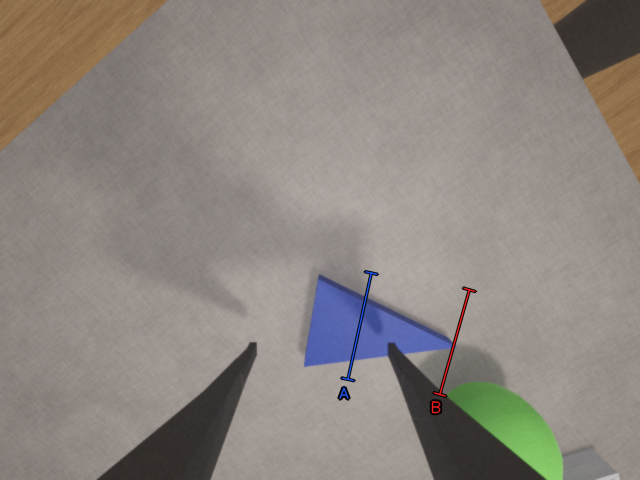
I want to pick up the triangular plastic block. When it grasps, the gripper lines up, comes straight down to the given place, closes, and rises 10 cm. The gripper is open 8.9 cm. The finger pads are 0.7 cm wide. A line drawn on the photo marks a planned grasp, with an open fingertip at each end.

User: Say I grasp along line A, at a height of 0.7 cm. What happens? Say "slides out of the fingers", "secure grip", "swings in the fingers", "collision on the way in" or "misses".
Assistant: secure grip
